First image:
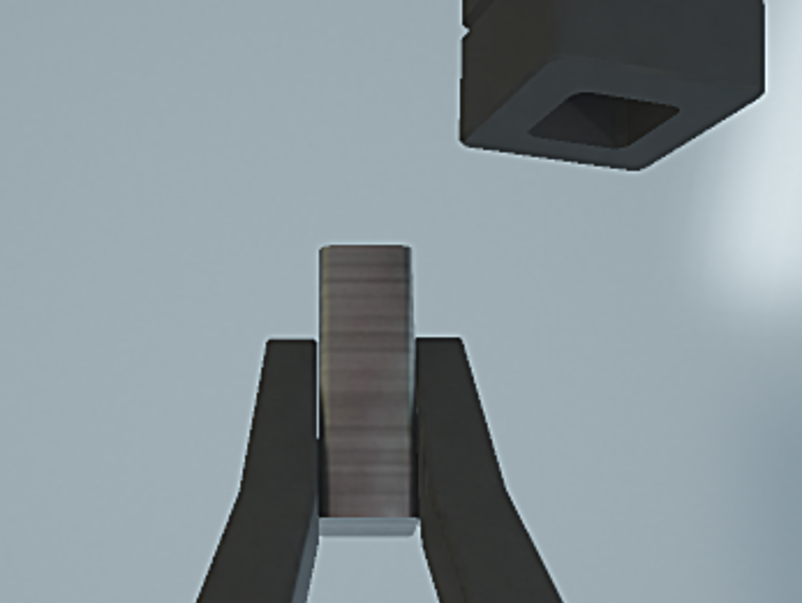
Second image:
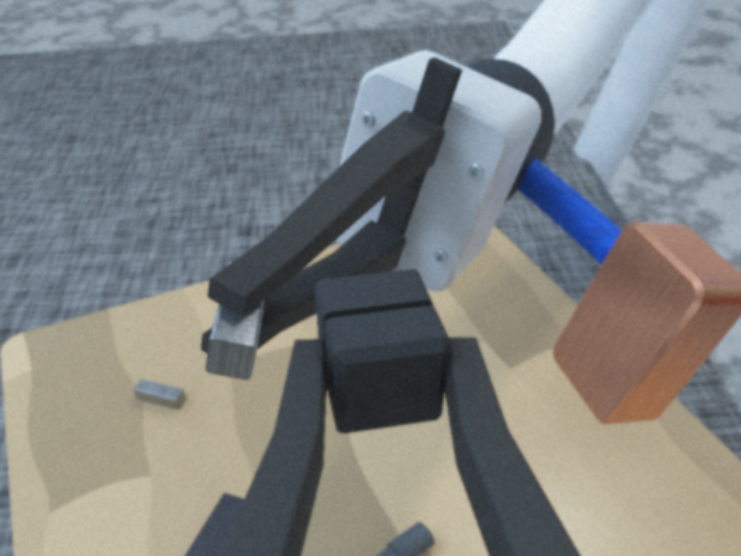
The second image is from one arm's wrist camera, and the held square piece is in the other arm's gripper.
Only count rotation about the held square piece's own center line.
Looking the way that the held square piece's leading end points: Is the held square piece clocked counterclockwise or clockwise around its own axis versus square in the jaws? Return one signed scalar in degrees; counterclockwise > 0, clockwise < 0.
0.0
